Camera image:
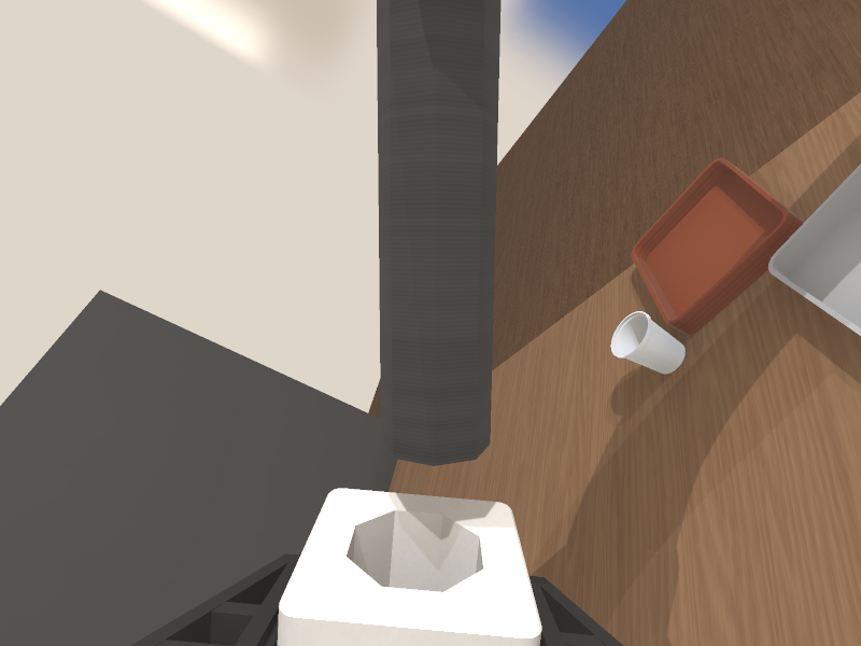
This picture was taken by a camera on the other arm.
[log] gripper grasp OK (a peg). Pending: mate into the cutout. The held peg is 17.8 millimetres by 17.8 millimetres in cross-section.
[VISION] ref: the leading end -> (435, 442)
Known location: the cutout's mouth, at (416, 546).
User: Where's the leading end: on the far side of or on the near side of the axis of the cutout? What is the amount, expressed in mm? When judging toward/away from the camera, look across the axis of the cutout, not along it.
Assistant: Far side, 12.3 mm
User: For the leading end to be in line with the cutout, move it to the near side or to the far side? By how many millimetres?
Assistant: Near side, 12.3 mm
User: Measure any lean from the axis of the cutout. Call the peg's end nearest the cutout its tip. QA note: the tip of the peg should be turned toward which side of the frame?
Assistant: Left
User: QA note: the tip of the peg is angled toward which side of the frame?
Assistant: Right
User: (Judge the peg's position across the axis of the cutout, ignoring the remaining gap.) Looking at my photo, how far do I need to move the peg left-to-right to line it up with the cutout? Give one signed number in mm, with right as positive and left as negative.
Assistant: -1.7 mm
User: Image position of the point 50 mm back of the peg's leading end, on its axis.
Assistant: (437, 147)
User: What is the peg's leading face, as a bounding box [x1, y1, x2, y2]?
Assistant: [382, 424, 488, 465]
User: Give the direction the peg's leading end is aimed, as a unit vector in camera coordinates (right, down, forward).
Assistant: [-0.01, 0.99, 0.16]
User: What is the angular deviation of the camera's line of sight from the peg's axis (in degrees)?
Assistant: 68 deg
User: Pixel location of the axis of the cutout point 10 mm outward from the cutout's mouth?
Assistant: (421, 486)
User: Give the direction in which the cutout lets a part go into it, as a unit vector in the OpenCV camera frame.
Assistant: [-0.08, 0.98, 0.16]
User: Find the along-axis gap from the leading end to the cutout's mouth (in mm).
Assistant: 12.2 mm
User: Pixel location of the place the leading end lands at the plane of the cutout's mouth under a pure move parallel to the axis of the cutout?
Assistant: (429, 507)
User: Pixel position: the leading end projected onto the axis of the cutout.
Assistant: (422, 472)
